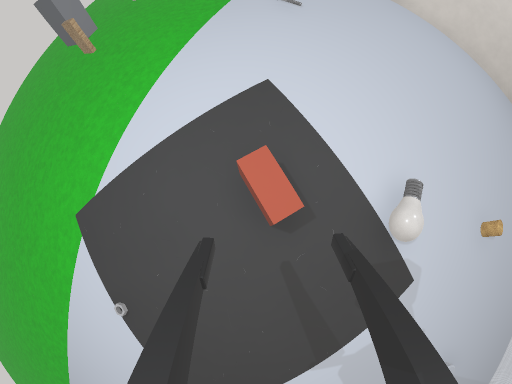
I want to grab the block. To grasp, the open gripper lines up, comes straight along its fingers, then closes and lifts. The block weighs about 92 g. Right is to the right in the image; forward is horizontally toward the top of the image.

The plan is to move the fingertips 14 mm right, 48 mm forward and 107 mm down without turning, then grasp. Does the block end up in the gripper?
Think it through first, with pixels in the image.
Open fingertips: (248, 194) and (307, 193)
Their height above the table: 10 mm
Way in: clear.
The fingers overlap it by 45 mm from their tips.
Width at the pads: 45 mm
Once gripped, the pads press on it head-on.
Weight: about 92 g
Center of mass: (268, 188)
The pads can hold that.
Answer: Yes.
